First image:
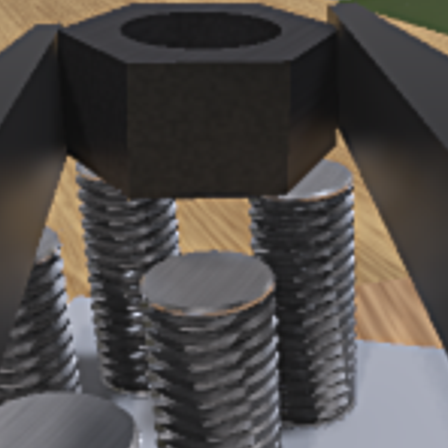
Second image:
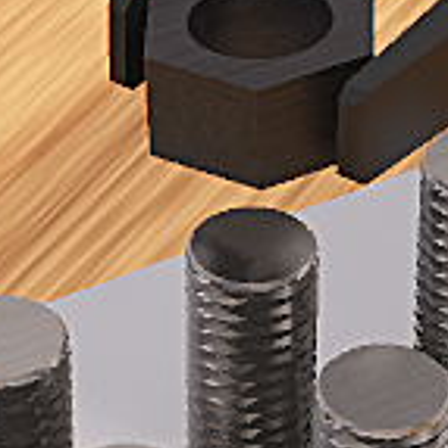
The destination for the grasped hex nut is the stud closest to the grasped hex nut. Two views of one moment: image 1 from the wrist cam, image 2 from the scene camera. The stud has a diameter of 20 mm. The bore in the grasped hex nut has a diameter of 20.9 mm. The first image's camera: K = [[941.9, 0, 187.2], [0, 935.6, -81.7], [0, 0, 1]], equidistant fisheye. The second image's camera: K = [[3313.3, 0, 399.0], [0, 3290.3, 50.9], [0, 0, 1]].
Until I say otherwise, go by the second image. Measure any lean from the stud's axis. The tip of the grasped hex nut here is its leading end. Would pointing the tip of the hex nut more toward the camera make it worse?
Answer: Yes
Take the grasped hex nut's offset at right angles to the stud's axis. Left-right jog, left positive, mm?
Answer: 1.6 mm
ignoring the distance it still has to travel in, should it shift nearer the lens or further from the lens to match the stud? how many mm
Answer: nearer the lens, 3.1 mm
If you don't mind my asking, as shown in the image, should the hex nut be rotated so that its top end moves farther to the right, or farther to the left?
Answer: Its top end should move 3° farther to the right.
